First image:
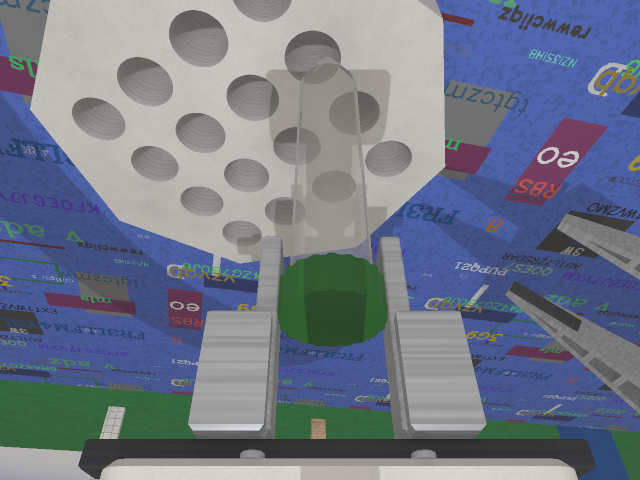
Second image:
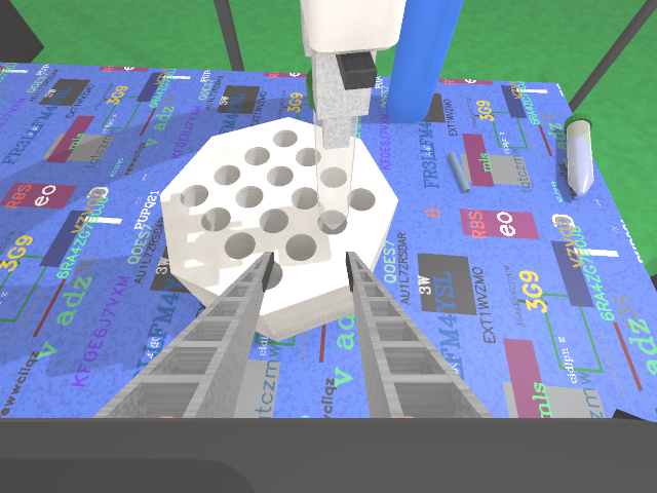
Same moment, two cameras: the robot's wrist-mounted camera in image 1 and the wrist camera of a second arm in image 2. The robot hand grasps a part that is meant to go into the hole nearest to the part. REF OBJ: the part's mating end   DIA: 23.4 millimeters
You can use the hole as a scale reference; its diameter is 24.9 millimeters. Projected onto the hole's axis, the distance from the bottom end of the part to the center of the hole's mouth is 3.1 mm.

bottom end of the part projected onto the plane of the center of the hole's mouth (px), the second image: [333, 228]
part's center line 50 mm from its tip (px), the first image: [328, 134]
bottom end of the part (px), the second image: [333, 226]
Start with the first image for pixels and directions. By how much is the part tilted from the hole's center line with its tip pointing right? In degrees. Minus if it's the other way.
0
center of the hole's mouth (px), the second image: [332, 222]
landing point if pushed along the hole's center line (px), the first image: [327, 59]
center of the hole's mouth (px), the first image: [312, 58]
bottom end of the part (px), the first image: [327, 63]
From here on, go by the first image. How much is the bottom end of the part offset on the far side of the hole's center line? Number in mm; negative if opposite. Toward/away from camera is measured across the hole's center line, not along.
0.6
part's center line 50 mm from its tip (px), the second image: [334, 186]
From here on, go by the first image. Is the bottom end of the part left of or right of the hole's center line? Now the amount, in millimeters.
right, 6.5 mm
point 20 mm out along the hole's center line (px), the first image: [312, 83]
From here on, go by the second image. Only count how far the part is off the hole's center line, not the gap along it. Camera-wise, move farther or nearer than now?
Farther
